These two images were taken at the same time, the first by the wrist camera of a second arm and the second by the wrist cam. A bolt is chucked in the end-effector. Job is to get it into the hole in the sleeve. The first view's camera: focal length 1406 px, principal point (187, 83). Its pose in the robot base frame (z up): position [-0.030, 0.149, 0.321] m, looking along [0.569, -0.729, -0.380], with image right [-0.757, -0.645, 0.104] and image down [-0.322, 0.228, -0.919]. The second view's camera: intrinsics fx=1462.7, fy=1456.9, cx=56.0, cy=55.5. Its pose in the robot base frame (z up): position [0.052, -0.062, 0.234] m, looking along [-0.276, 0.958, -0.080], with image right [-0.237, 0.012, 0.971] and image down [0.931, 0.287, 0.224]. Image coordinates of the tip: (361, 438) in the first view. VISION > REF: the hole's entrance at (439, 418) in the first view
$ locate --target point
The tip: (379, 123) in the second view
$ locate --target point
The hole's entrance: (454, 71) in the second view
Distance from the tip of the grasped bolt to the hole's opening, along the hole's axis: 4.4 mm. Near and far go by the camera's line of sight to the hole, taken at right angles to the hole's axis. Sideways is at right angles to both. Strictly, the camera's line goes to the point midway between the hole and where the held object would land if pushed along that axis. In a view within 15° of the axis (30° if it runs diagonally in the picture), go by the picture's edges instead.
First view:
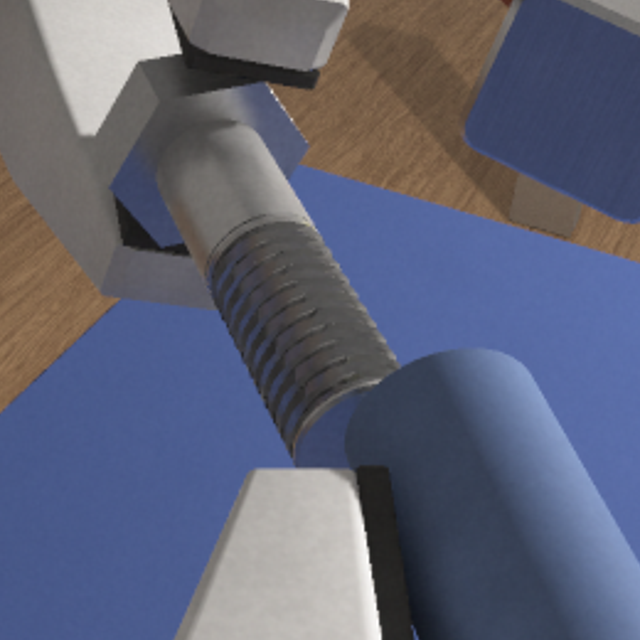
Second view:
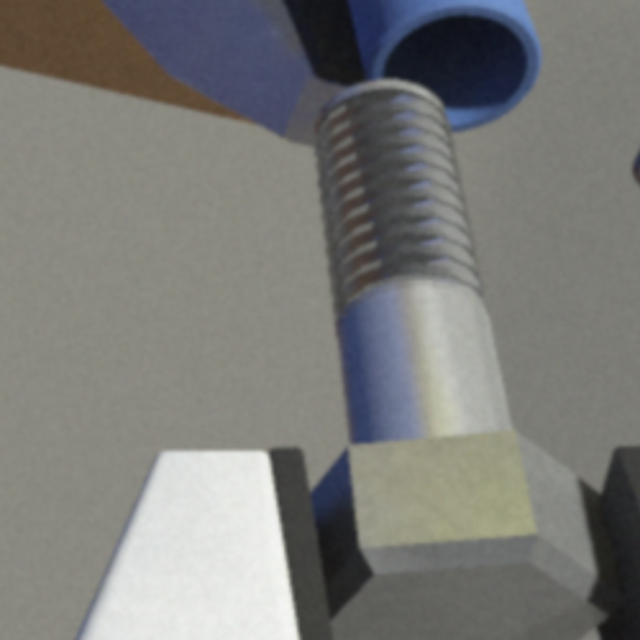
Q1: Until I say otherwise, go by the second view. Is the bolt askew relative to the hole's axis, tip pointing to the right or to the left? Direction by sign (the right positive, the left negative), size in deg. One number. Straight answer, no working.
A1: 3
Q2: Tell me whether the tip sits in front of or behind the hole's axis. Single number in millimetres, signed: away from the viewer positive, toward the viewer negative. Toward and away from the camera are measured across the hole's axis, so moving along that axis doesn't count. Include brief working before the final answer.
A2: The second view: tip at (379, 123), hole at (454, 71)
The first view: tip at (361, 438), hole at (439, 418)
Let g be the gap along the axis, d the offset away from the second view's camera, and s the offset to the right in the second view
s ≈ -7.4 mm
In the second view it looks 2.7 mm out along the axis: 0.65 g + 0.76 d + 0.03 s = 2.7
In the first view it looks -6.3 mm across the axis (right is positive): -0.52 d + 0.85 s = -6.3
Solving: g = 4.5 mm, d = 0.0 mm
Answer: 0.0
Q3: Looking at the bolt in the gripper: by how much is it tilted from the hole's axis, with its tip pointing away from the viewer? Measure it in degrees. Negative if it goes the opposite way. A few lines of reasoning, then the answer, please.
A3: Tip at (379, 123)
30 mm back along its center line: (426, 418)
If it were straight, that would be at (441, 393)
The difference has a component of 23.9 px away from the viewer
At about 8.7 px/mm, that's 23.9 / 8.7 = 2.7 mm
Its back end leans asin(2.7 / 30) = 5° that way, so its tip points toward the viewer
Answer: -5
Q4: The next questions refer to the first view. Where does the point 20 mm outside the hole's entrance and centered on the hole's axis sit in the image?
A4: (357, 249)
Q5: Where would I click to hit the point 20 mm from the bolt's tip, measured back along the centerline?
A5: (272, 277)
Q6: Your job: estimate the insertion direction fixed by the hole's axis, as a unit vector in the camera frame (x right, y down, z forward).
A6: [0.21, 0.55, -0.81]
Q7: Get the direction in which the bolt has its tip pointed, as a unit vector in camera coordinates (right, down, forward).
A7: [0.31, 0.54, -0.78]
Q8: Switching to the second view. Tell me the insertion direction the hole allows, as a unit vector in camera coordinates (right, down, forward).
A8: [0.03, -0.62, 0.79]
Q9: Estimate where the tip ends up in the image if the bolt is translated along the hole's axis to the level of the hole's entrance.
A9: (372, 91)
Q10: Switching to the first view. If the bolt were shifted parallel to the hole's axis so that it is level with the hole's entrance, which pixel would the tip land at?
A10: (379, 481)
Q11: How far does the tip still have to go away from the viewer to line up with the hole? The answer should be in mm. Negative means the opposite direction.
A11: -4.1
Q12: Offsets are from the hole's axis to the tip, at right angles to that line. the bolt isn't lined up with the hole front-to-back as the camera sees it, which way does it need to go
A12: forward, toward the camera
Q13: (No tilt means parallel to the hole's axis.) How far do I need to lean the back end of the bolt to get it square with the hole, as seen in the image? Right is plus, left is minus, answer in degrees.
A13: 5°
